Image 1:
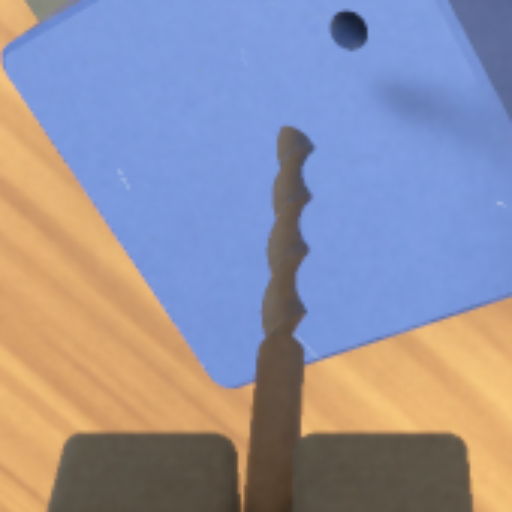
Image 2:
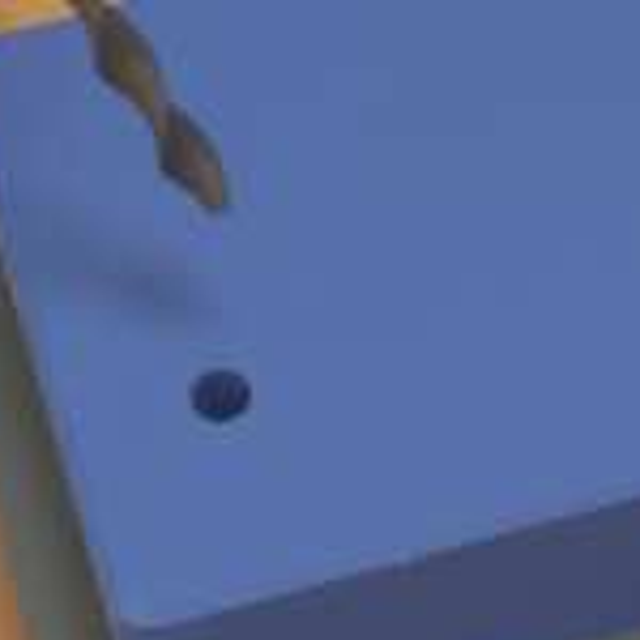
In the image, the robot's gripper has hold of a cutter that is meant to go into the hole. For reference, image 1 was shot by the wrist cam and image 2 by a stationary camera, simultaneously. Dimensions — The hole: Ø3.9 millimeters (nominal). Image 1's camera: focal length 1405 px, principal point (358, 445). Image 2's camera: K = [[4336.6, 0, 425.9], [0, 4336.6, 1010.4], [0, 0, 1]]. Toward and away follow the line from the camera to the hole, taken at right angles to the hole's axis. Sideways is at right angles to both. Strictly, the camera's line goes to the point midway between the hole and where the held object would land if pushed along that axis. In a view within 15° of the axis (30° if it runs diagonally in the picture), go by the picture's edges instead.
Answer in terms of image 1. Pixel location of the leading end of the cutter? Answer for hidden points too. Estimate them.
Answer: (296, 137)

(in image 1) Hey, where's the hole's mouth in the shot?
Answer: (348, 30)

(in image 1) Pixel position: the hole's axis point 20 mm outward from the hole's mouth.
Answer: (265, 118)

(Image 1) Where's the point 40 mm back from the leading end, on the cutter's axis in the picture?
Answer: (276, 416)

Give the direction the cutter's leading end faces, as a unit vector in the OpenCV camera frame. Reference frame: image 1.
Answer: [0.00, -0.64, 0.77]

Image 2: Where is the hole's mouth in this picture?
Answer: (220, 395)

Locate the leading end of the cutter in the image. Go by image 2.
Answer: (213, 199)

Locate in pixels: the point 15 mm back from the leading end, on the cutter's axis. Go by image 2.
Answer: (103, 30)

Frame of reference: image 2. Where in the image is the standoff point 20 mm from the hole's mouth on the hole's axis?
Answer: (187, 203)

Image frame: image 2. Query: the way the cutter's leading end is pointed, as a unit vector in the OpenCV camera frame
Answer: [0.38, 0.49, 0.79]

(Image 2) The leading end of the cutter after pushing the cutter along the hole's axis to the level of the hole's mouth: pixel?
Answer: (235, 336)

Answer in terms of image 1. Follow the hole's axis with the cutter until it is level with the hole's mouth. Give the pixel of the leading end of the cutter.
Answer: (352, 74)

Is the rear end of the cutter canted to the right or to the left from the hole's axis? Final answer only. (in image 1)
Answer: right

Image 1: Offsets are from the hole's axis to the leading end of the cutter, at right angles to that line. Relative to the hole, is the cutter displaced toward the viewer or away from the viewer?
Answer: Away from the viewer

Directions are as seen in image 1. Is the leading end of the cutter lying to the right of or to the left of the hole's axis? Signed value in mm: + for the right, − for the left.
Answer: 3
